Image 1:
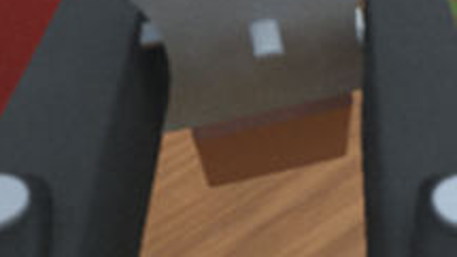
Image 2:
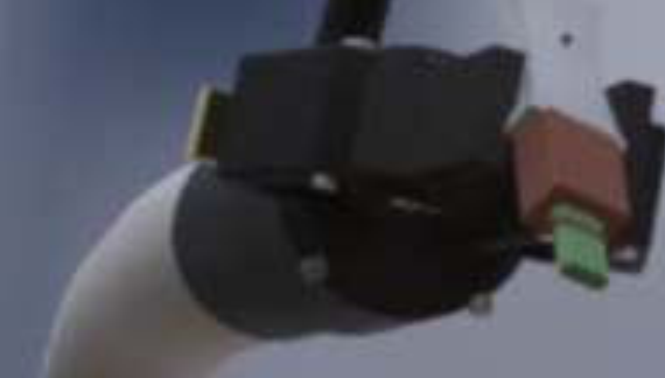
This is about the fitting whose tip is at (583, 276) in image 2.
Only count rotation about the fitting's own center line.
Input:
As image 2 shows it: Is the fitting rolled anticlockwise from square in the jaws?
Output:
No

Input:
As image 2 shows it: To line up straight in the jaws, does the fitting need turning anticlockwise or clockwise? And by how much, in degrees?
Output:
13° anticlockwise

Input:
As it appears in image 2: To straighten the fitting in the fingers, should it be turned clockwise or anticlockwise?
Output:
Anticlockwise

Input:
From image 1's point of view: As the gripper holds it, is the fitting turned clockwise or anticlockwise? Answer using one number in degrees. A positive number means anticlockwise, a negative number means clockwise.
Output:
13
